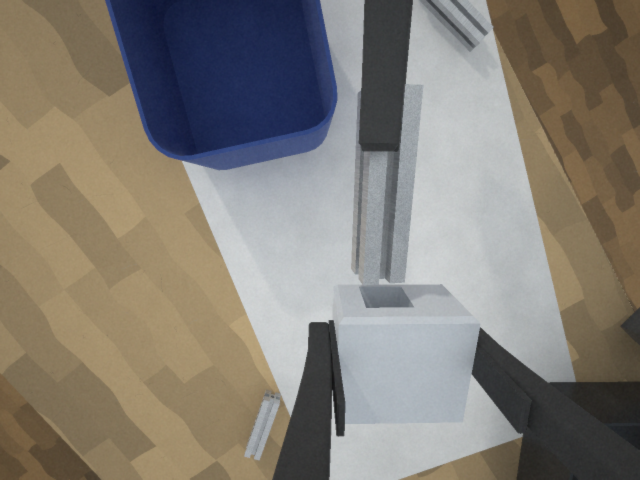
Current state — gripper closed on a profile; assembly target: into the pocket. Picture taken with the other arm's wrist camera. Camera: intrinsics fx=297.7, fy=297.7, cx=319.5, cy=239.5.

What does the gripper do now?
Turn the profile 9 degrees clockwise, as seen from its rear end. Shift the profile 3.5 mm right and 0.8 mm away from the camera. Then slide it straight in.

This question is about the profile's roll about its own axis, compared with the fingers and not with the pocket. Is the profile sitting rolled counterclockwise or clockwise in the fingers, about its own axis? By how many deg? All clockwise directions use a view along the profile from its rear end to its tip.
counterclockwise, 25 degrees

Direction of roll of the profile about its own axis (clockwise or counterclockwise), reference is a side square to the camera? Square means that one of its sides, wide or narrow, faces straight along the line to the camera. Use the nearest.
counterclockwise
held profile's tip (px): (376, 275)
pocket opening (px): (384, 296)
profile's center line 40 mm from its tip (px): (383, 162)
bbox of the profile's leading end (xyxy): [351, 266, 404, 285]
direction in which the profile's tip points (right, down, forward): [-0.01, 0.96, 0.28]
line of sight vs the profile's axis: 67 degrees
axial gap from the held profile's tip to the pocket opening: 8.4 mm
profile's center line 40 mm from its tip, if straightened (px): (383, 162)
